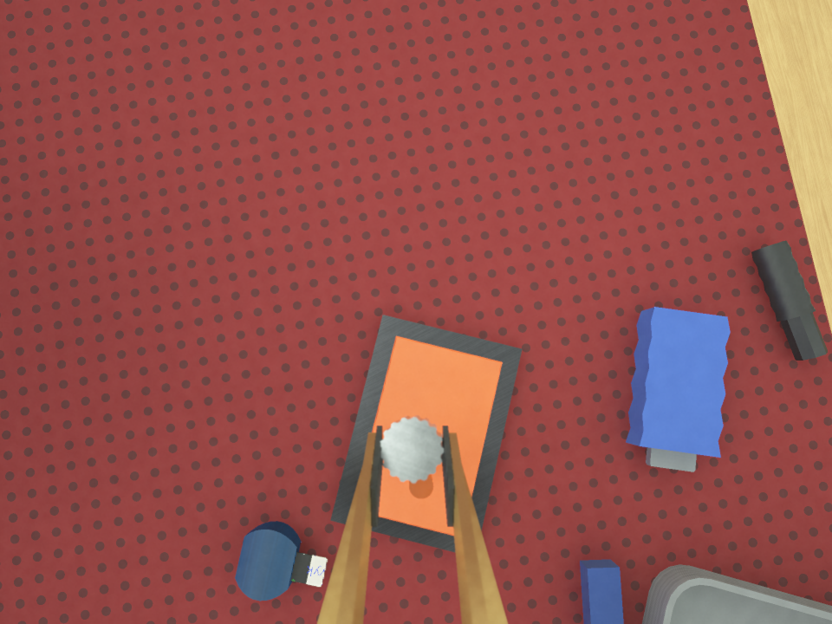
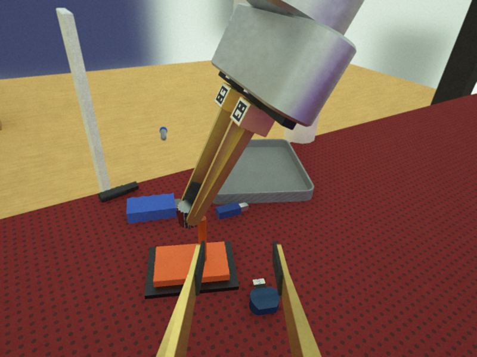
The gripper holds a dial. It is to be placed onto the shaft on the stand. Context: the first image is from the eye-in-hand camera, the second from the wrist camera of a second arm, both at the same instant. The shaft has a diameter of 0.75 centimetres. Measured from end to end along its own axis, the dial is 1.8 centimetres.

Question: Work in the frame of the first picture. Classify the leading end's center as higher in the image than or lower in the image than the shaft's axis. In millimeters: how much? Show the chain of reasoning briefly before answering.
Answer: Leading end at [414, 444], shaft at [421, 486]
Gap along the axis ≈ 1.4 mm
Pushed straight on, it lands at [414, 443]
Its miss has a component of 42.2 px toward the top of the picture
Scale that way ≈ 3.37 px/mm
Offset = 42.2 / 3.37 = 12.5 mm
Answer: 12.5 mm higher

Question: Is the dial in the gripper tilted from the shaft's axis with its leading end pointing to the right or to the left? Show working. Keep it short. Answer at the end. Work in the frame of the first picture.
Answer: Leading end at [414, 444]
10 mm back along its center line: [412, 447]
If it were straight, that would be at [414, 448]
The difference has a component of 1.6 px to the left
At about 3.5 px/mm, that's 1.6 / 3.5 = 0.5 mm
Its back end leans asin(0.5 / 10) = 3° that way, so its leading end points to the right
Answer: Right
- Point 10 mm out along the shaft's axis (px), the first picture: [421, 492]
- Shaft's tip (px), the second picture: [202, 218]
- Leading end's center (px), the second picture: [188, 221]
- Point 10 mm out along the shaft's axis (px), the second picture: [201, 209]
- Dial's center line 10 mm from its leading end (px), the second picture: [188, 213]
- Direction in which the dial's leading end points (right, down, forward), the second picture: [-0.05, 0.80, 0.59]
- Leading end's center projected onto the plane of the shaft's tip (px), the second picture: [188, 222]

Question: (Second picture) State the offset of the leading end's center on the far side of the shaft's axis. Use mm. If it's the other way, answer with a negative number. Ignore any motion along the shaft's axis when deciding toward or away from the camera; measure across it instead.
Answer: -5.2

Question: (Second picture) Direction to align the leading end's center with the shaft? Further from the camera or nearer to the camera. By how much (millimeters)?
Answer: 5.2 mm further
